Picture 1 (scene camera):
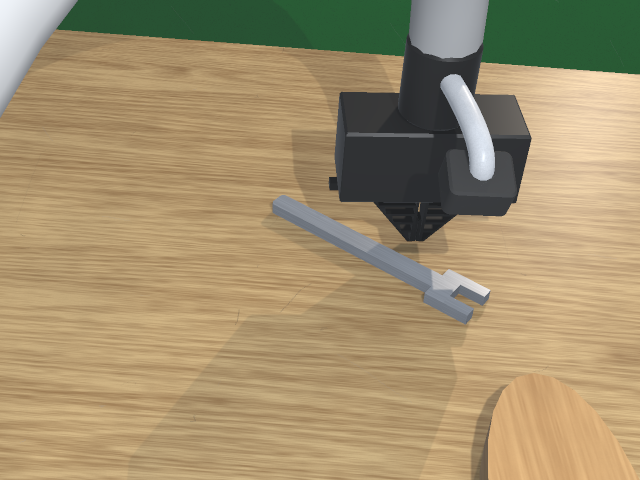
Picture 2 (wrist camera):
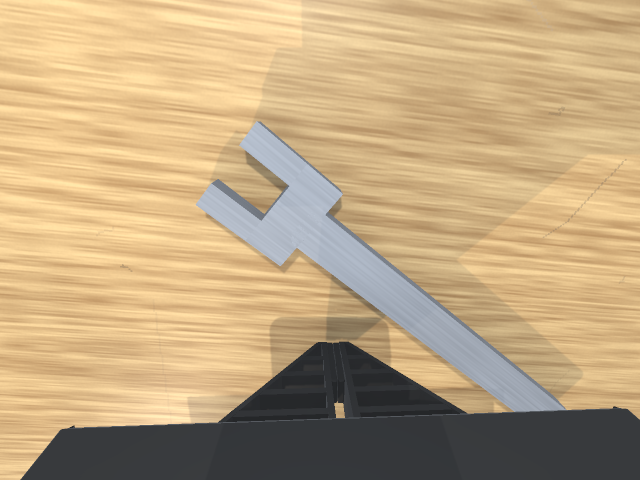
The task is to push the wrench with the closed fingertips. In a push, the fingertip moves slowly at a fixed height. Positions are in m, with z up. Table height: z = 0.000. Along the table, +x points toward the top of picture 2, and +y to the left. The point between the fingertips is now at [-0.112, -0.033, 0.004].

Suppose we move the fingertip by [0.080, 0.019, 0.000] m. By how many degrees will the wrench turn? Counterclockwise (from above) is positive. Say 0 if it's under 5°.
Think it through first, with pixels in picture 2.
The push goes from [332, 352] to [272, 130].
In picture 2, it goes mostly up.
The center of mass is at [404, 301].
The push's line passes left of the center of mass.
Pushing up, left of the center of mass, turns it clockwise.
Answer: -22

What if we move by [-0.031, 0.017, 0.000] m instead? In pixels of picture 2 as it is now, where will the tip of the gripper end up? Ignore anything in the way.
[290, 415]

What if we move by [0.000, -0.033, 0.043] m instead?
[471, 458]
